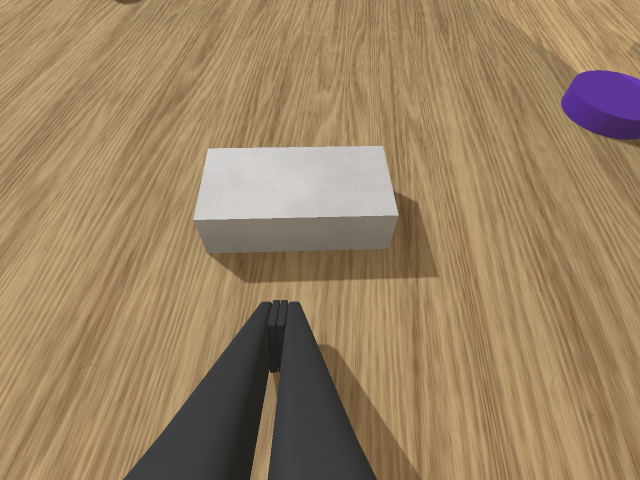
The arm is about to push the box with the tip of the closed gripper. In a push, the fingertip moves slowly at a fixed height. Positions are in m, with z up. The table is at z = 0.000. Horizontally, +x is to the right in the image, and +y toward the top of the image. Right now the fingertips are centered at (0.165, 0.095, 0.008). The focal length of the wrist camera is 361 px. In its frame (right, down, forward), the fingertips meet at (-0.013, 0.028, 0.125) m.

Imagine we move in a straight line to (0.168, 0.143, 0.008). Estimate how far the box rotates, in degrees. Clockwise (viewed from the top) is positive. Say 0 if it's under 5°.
0

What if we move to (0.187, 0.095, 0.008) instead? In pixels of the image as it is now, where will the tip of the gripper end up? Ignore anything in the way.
(343, 322)
